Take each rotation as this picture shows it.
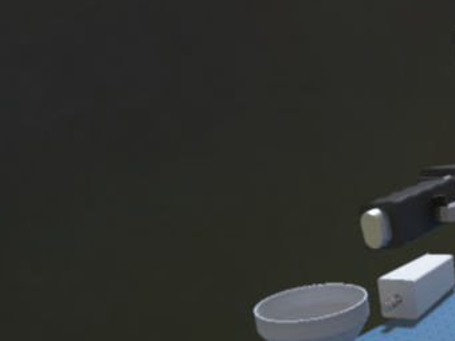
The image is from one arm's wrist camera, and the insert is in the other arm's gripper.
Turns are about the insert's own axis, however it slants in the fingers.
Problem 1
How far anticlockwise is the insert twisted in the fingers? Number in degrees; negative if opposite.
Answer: 7
